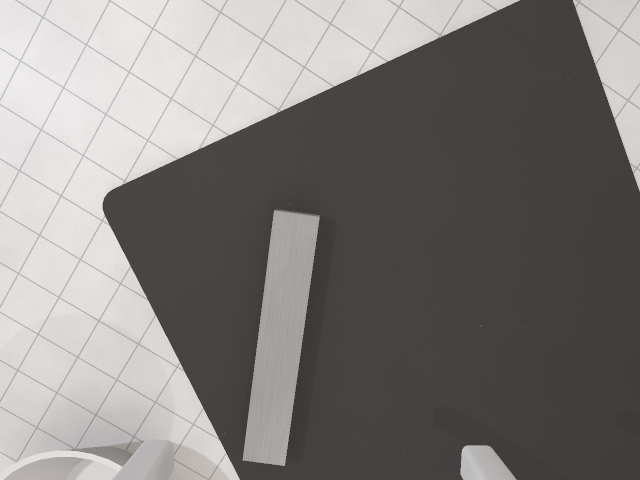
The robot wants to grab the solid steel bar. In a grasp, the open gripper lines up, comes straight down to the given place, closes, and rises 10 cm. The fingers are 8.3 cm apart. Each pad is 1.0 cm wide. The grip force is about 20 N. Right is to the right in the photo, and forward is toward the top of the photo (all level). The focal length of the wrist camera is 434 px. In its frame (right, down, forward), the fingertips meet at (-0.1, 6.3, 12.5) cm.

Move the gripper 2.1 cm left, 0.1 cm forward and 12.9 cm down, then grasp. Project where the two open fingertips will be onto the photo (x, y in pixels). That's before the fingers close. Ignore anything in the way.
(212, 317) and (355, 320)

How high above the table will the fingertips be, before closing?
0.5 cm

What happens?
It's held firmly, and lifts cleanly.

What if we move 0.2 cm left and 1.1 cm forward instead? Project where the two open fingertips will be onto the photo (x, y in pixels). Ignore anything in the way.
(166, 419) and (457, 424)
